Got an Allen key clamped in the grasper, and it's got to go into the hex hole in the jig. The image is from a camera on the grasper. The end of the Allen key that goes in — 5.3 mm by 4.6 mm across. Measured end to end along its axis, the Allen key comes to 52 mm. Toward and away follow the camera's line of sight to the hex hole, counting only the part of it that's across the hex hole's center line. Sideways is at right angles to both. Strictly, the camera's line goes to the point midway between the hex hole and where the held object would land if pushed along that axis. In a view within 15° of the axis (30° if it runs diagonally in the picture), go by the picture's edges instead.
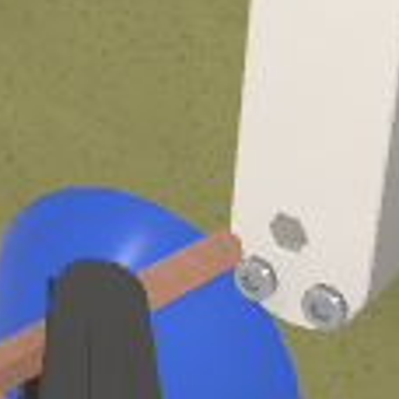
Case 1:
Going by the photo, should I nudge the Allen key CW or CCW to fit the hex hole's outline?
Nudge it 18° CCW.
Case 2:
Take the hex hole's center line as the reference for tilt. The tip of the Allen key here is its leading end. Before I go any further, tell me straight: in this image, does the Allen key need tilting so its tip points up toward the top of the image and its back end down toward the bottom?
Yes
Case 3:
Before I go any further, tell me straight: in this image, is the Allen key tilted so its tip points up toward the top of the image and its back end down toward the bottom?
No
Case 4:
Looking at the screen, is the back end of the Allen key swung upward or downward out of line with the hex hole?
upward
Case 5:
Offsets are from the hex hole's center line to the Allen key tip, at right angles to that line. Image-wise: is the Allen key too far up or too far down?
Too far up
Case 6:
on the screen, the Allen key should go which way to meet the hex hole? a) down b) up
a
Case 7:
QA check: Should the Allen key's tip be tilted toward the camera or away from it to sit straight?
The tip should be tilted 5° toward the camera.
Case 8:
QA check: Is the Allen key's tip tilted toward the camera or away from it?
The tip is tilted 5° away from the camera.
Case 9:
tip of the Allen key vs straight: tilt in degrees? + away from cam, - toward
+5°
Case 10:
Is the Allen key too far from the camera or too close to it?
Too close to the camera, by 4.8 mm.
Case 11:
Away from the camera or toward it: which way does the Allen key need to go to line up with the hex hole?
away
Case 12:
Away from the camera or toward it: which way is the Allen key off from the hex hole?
toward
